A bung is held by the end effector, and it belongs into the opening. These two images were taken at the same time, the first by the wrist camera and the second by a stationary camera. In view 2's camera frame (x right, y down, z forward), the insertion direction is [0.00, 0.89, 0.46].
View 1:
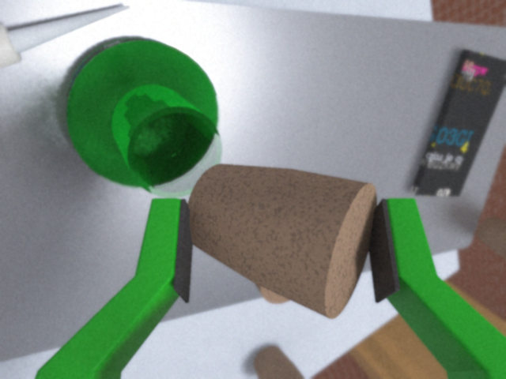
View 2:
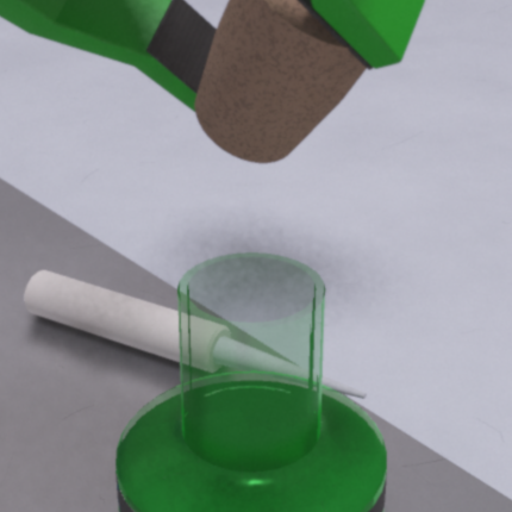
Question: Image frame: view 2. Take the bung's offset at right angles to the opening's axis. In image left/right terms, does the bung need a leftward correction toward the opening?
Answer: No
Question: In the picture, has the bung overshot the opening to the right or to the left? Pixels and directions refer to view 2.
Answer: It has overshot to the left.
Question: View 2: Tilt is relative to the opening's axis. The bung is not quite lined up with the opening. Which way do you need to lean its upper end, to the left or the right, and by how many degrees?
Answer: To the left, 23°
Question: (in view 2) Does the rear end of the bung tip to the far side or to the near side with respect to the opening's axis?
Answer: near side
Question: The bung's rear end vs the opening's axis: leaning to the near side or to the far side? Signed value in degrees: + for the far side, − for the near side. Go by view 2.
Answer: -24
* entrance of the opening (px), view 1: [177, 154]
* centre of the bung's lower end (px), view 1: [214, 206]
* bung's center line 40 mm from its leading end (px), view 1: [338, 246]
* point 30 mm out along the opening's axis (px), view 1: [200, 182]
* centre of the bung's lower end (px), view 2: [246, 119]
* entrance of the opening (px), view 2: [251, 288]
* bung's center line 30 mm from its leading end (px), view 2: [298, 33]
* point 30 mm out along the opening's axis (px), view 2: [251, 183]
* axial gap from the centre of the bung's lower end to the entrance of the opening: 47.0 mm
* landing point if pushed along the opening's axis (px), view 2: [247, 287]
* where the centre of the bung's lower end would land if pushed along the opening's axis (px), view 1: [174, 156]
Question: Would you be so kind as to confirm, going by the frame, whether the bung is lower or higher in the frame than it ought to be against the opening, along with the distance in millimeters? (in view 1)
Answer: Lower, 0.6 mm
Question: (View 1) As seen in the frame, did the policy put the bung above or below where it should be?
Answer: Below
